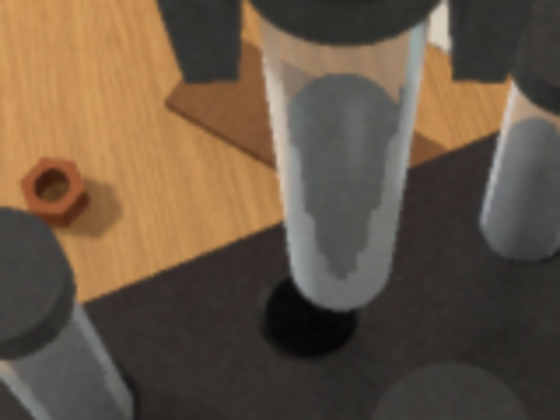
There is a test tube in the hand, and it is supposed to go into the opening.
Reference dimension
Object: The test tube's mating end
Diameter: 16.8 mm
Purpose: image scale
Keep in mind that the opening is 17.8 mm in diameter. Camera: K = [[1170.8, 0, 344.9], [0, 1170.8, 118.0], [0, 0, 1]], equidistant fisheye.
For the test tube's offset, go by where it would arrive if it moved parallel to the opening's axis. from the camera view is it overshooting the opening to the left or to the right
to the right
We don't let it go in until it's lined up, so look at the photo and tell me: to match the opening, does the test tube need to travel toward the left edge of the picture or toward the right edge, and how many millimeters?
Toward the left edge, 6 mm
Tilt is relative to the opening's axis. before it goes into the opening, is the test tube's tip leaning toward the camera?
no
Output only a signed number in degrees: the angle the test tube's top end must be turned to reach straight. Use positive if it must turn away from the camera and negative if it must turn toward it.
8.3
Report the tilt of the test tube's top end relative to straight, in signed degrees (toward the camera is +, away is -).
+8.3°
